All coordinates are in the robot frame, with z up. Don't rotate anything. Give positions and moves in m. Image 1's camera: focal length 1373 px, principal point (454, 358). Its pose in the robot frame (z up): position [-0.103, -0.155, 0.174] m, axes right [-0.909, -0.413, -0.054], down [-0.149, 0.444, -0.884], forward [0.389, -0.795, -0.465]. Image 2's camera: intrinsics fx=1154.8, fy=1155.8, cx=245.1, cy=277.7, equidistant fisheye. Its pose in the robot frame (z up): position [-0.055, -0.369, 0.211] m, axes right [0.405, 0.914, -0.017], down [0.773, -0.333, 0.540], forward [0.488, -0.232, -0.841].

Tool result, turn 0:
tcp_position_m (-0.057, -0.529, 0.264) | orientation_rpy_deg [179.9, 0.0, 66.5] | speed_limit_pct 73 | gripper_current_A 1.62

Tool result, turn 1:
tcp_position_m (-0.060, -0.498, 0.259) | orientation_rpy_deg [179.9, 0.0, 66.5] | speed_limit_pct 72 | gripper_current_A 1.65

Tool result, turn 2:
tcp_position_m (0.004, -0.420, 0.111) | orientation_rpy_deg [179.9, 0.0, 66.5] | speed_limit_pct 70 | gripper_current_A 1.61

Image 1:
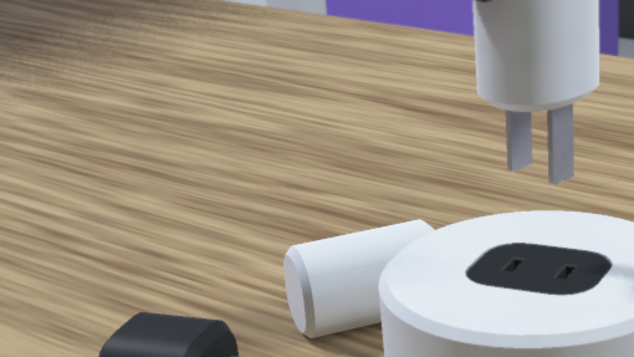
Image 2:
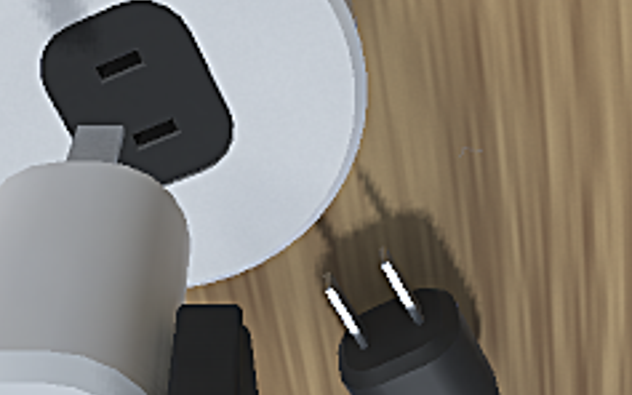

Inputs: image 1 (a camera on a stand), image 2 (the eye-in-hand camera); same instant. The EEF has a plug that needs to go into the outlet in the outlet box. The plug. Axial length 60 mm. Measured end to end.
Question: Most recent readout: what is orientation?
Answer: [179.9, 0.0, 66.5]

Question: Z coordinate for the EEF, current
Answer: 0.111 m

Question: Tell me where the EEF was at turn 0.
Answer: (-0.057, -0.529, 0.264)

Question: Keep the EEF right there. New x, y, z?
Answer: (0.004, -0.420, 0.111)
